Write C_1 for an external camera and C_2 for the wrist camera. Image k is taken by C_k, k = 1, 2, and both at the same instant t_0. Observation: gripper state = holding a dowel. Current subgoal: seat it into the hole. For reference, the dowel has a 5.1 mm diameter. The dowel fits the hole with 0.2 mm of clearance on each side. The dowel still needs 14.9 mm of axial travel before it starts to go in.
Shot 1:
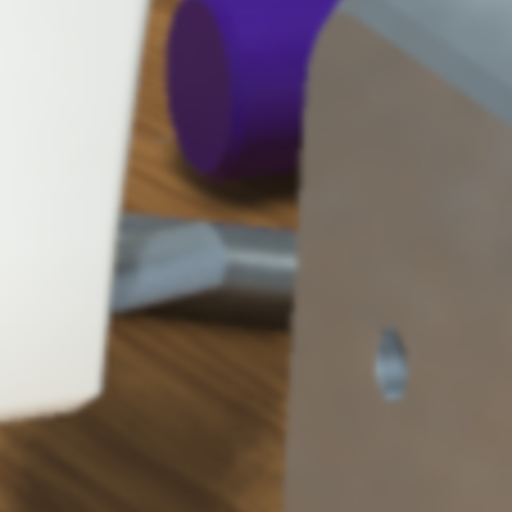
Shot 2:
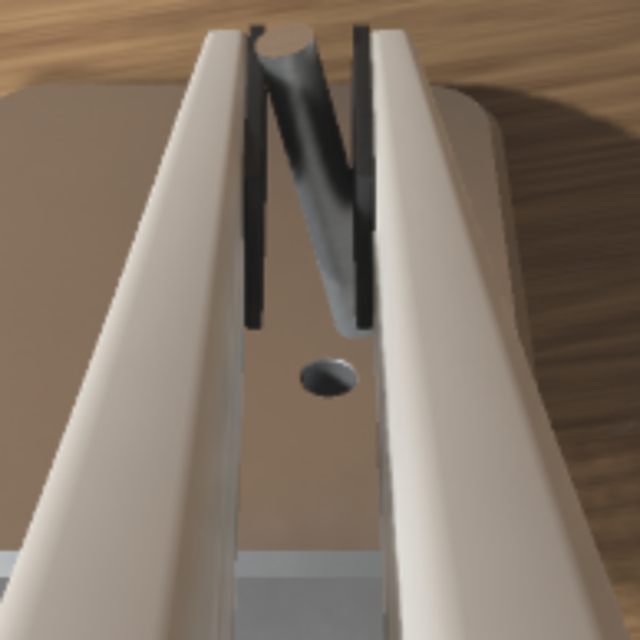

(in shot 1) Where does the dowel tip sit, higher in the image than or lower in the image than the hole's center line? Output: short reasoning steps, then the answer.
Leading end at (206,255), hole at (391,363)
Gap along the axis ≈ 14.9 mm
Pushed straight in, it lands at (383,230)
Its miss has a component of 133.5 px up in the image
Scale that way ≈ 13.03 px/mm
Offset = 133.5 / 13.03 = 10.2 mm
Answer: Higher
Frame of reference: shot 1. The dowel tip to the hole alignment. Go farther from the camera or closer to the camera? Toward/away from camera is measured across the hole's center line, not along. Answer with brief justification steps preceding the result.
Shot 1: leading end at (206,255), hole at (391,363)
Shot 2: leading end at (363,320), hole at (328,377)
Let g be the gap along the axis, d the offset away from shot 1's camera, and s the offset downward in shot 1
s ≈ -10.2 mm
In shot 1 it looks 13.2 mm out along the axis: 0.92 g + 0.4 d + 0.01 s = 13.2
In shot 2 it looks 3.2 mm across the axis (right is positive): 0.92 d - 0.4 s = 3.2
Solving: g = 14.9 mm, d = -1.0 mm
Answer: Farther
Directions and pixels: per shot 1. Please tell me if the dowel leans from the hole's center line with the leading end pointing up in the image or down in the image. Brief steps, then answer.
Leading end at (206,255)
10 mm back along its center line: (98,281)
If it were straight, that would be at (85,272)
The difference has a component of 10.9 px down in the image
At about 13.44 px/mm, that's 10.9 / 13.44 = 0.8 mm
Its tail end leans asin(0.8 / 10) = 5° that way, so its leading end points up in the image
Answer: Up
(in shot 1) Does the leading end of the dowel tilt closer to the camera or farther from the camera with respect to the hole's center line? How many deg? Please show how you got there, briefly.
If it were straight, the dowel would be seen about 69° from end-on
It's seen about 57° from end-on
Its tail end leans 69 - 57 = 12° closer to the camera, so its leading end points farther from the camera
Answer: Farther, 12°
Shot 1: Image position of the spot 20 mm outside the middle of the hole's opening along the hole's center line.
(155,399)
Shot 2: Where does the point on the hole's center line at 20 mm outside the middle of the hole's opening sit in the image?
(329,213)
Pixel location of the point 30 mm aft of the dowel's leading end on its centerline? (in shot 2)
(287,49)
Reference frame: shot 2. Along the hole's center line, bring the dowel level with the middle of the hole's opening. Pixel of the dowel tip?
(361,443)
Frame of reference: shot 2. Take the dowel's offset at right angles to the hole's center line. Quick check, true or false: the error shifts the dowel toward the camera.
True
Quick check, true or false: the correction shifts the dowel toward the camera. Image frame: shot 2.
False
